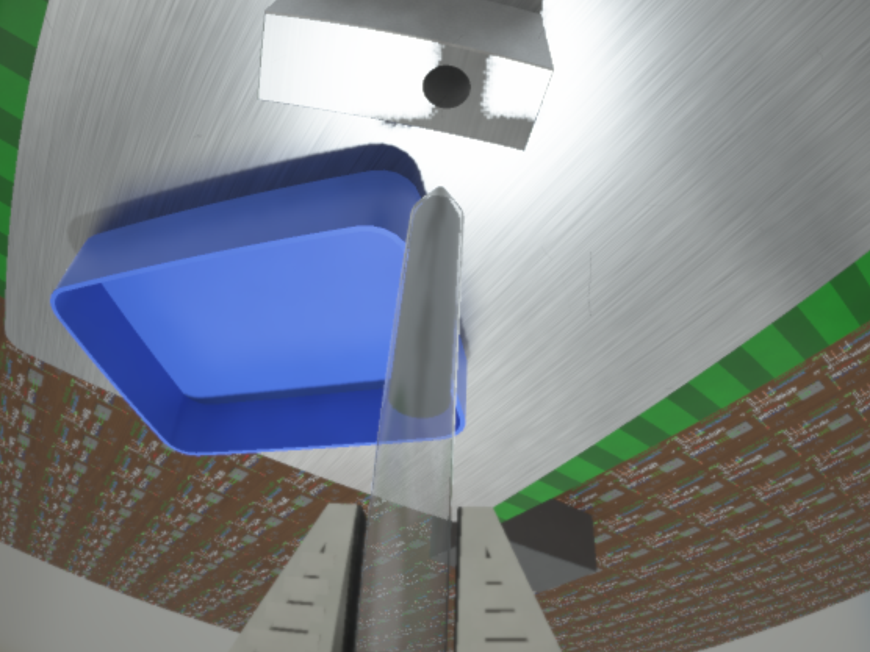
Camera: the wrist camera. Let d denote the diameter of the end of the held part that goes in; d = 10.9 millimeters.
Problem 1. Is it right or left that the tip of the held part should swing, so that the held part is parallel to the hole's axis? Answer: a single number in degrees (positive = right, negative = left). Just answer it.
0.0
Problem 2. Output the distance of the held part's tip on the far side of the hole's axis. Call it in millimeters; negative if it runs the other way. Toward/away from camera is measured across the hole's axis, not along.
4
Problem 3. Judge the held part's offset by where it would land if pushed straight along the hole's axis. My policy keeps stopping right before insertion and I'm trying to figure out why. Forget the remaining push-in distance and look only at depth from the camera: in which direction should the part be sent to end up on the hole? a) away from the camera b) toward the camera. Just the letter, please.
b
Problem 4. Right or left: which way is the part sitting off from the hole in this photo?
right
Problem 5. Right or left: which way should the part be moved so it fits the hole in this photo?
left
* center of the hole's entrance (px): (446, 87)
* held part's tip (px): (440, 191)
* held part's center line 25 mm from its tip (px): (432, 267)
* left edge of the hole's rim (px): (421, 84)
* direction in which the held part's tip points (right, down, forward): [0.00, -0.75, 0.66]
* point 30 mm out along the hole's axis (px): (438, 139)
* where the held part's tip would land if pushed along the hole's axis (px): (450, 102)
